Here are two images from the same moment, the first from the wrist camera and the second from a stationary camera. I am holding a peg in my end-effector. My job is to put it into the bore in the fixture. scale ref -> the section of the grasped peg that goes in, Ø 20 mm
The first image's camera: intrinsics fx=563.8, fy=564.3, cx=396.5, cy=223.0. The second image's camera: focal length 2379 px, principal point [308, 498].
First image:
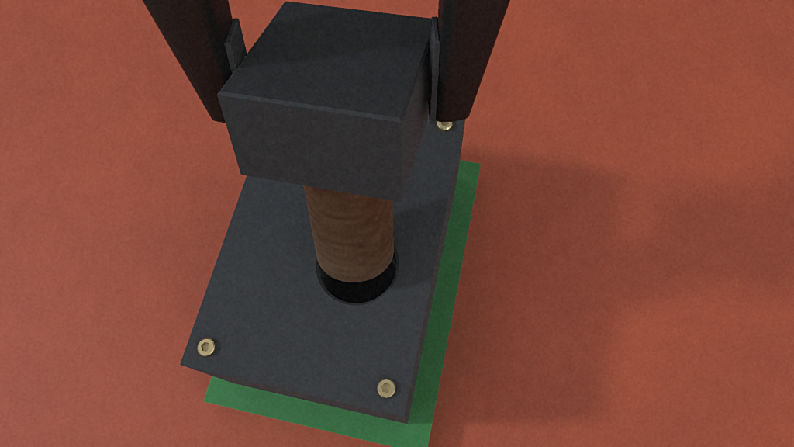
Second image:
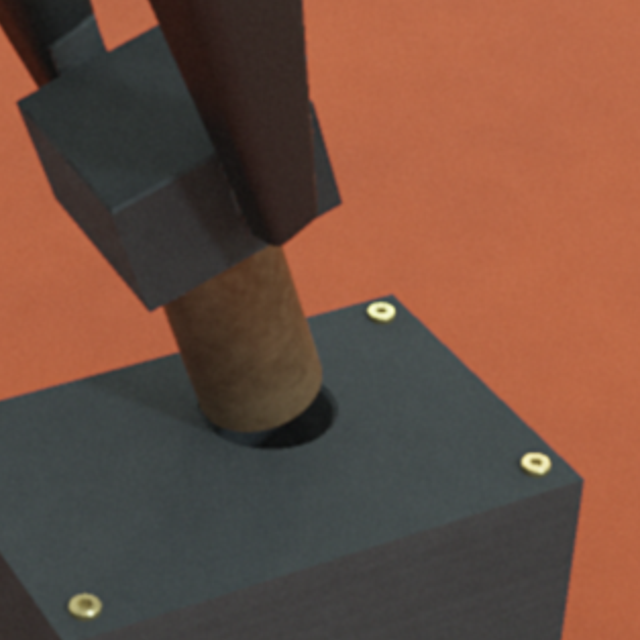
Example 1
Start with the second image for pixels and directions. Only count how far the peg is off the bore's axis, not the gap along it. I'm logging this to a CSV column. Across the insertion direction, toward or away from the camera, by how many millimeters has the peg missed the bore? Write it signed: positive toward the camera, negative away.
1.1
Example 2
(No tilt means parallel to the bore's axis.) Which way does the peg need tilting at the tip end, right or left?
Left
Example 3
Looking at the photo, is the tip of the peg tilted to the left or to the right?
To the right.
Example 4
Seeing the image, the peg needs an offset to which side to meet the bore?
The right
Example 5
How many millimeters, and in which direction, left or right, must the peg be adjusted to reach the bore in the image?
1.1 mm, right
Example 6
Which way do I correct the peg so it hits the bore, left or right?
right
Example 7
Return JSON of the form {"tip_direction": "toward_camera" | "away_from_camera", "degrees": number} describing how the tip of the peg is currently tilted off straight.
{"tip_direction": "away_from_camera", "degrees": 12}
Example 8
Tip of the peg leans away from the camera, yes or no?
Yes
